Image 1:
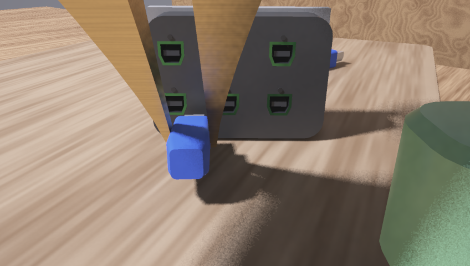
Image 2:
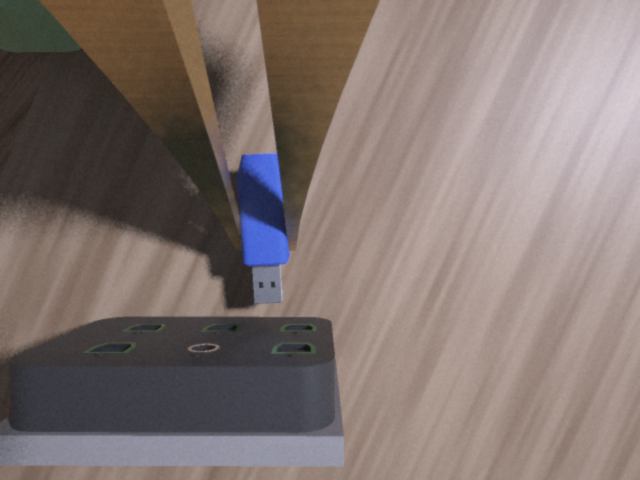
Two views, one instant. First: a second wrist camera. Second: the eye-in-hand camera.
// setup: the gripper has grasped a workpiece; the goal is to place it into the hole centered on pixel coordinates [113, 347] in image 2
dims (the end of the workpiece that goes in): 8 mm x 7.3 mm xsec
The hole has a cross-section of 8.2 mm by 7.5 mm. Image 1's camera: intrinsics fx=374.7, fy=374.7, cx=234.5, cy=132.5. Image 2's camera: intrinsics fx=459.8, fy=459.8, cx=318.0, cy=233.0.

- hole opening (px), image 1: (282, 54)
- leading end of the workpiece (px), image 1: (194, 122)
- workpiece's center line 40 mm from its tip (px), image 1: (187, 159)
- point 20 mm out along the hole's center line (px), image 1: (288, 66)
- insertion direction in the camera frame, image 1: [0.00, -0.41, 0.91]
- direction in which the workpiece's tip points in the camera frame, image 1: [-0.04, -0.31, 0.95]
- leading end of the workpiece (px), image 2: (269, 300)
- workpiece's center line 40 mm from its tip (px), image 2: (261, 167)
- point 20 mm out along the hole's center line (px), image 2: (112, 266)
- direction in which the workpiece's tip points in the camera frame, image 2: [0.04, 0.99, 0.13]
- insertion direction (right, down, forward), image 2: [0.00, 1.00, 0.02]
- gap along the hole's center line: 7 mm
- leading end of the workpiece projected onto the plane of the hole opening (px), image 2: (269, 323)
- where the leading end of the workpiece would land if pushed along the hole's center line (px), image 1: (196, 116)
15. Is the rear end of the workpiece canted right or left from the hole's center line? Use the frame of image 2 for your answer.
left
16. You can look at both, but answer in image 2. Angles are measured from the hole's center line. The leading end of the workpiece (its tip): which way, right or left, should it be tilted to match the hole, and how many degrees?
Left, 4.0°
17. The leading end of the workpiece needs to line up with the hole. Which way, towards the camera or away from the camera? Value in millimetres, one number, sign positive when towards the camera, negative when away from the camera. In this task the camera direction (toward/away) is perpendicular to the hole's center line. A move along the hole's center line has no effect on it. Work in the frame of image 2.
+17
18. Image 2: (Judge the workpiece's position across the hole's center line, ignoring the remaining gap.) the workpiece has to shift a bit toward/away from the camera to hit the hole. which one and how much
toward, 17 mm
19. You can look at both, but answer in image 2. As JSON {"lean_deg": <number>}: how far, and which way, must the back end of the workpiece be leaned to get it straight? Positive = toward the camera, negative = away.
{"lean_deg": -5.3}
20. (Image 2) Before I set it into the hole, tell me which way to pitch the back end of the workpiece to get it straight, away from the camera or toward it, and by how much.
Away from the camera by 5.3°
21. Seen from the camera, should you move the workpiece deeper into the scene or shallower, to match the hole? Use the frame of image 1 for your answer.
Shallower
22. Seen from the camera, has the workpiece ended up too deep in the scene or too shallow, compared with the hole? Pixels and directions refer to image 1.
Too deep
